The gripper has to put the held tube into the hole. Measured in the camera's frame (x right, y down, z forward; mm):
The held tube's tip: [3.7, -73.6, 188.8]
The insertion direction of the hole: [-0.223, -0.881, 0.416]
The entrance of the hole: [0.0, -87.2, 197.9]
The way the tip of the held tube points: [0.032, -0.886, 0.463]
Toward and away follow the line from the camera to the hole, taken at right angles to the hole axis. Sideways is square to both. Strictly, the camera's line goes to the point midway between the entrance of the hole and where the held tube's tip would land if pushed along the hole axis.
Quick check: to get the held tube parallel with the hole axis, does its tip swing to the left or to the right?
Left

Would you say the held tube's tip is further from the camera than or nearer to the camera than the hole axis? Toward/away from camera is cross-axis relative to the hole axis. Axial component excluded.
Nearer

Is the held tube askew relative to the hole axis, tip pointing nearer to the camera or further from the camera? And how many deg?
6.0 degrees further
